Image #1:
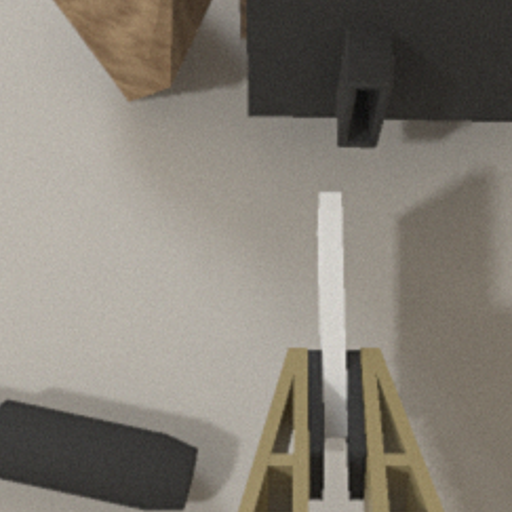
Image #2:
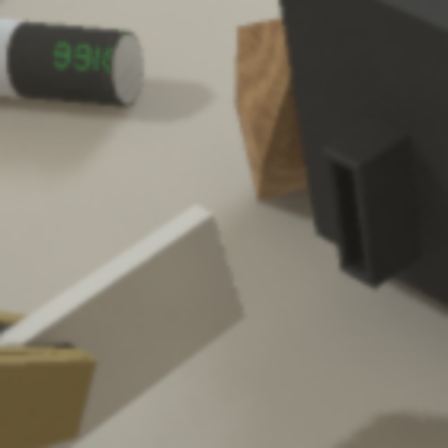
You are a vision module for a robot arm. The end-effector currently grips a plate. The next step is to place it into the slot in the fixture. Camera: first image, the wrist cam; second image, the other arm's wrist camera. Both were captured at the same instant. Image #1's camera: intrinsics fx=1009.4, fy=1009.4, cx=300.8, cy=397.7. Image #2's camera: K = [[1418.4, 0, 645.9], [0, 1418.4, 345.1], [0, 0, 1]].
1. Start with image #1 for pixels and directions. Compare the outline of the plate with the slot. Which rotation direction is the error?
Counterclockwise
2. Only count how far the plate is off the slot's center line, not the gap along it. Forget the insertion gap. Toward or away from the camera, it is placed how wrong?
Too much toward the camera
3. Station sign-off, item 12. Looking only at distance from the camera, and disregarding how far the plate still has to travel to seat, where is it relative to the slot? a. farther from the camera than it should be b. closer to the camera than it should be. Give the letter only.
b
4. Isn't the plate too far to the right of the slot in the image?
No
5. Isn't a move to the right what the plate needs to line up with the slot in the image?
Yes
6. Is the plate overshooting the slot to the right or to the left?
left
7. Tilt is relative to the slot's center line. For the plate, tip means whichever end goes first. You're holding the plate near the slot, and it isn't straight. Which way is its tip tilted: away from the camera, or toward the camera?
toward
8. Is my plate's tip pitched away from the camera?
No.
